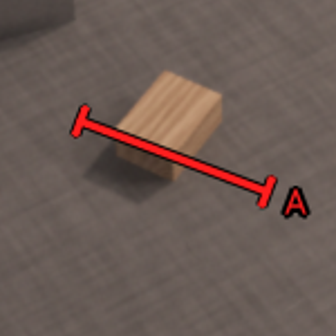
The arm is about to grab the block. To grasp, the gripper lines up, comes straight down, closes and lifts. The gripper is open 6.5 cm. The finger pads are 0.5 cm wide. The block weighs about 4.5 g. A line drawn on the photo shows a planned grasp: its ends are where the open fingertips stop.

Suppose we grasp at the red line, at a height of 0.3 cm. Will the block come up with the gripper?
Yes
